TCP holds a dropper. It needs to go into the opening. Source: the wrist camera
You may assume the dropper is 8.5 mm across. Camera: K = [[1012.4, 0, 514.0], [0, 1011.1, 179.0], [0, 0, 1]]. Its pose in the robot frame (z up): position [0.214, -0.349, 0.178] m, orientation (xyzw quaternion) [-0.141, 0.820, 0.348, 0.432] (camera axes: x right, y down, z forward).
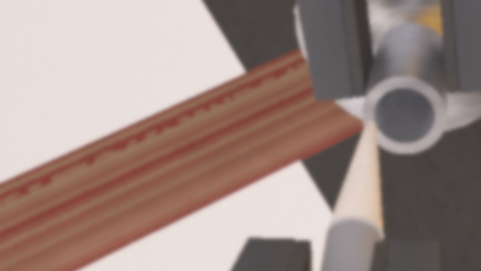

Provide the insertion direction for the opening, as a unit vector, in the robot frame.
[0.81, 0.27, -0.52]
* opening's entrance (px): [404, 115]

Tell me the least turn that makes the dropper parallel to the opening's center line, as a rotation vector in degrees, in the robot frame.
[8, -3, 12]
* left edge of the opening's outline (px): [373, 110]
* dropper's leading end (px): [371, 125]

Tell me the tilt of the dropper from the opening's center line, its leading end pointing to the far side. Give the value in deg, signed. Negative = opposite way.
-14.7

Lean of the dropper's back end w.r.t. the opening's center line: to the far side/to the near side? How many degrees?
far side, 14.7 degrees
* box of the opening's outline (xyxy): [373, 87, 435, 143]

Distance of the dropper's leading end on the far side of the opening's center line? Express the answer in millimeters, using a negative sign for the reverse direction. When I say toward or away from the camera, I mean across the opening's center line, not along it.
2

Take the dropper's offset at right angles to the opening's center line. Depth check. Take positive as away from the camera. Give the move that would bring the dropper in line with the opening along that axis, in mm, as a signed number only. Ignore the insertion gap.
-2
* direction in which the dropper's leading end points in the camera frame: [-0.01, -0.68, 0.73]
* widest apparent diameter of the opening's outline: 62 px
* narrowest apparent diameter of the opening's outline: 55 px
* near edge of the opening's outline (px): [409, 88]
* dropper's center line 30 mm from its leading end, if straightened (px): [353, 213]
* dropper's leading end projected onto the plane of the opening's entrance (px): [372, 119]
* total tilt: 14.7 degrees
